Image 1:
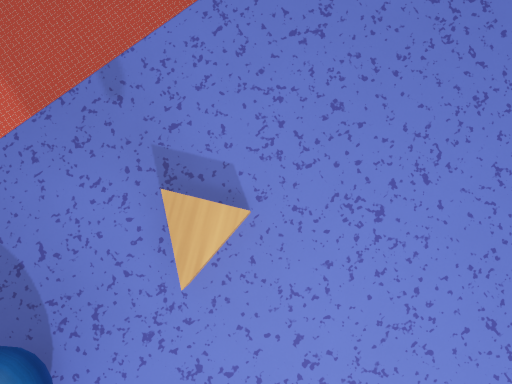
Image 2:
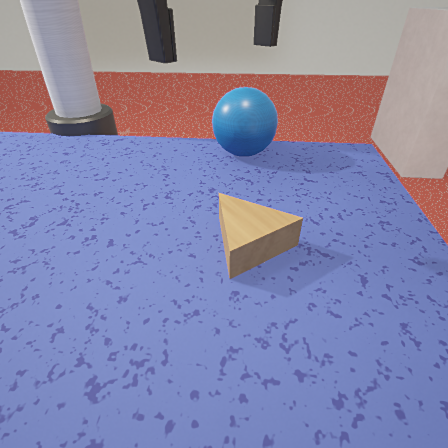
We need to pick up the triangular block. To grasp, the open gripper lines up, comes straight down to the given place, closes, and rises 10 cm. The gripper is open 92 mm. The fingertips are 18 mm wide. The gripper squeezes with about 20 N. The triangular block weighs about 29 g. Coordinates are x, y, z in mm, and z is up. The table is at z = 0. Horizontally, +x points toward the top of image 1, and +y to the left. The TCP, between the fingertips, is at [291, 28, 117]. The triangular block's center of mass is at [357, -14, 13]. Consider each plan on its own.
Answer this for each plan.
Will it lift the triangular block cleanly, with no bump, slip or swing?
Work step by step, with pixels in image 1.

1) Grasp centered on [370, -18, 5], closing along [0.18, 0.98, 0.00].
Open fingertips: [146, 200] and [271, 222]
Their height above the table: 5 mm
Way in: clear.
The fingers overlap it by 20 mm from their tips.
Width at the pads: 60 mm
Once gripped, the pads press on it about 10° from head-on.
Weight: about 29 g
Center of mass: [200, 229], 16 mm horizontally from the middle of where it's gripped
The pads can hold that.
Answer: Yes.

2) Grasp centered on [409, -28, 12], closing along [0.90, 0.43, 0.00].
Open fingertips: [194, 100] and [248, 214]
Their height above the table: 12 mm
Way in: a finger hits the triangular block at [241, 220].
Answer: No.

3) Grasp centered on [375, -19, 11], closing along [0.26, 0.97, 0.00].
Open fingertips: [146, 187] and [271, 221]
Their height above the table: 11 mm
Way in: clear.
The fingers overlap it by 14 mm from their tips.
Width at the pads: 61 mm
Once gripped, the pads press on it head-on.
Weight: about 29 g
Center of mass: [200, 229], 18 mm horizontally from the middle of where it's gripped
The pads can hold that.
Answer: Yes.
